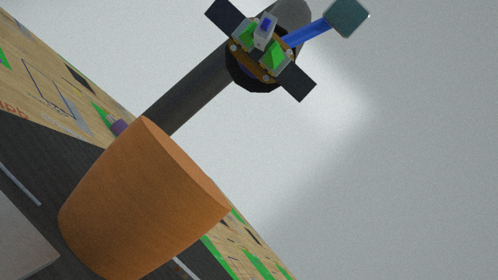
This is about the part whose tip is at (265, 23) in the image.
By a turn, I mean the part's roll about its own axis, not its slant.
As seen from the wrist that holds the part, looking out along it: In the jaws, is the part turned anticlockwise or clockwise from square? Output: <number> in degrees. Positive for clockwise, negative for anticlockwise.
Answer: 14

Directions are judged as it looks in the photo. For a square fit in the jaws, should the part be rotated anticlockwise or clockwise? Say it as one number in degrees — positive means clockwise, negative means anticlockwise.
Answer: 14

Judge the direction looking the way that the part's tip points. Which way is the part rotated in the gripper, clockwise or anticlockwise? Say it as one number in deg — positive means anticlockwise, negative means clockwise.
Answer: -14

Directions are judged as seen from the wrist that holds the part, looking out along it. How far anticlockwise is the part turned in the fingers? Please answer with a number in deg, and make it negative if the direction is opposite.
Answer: -14
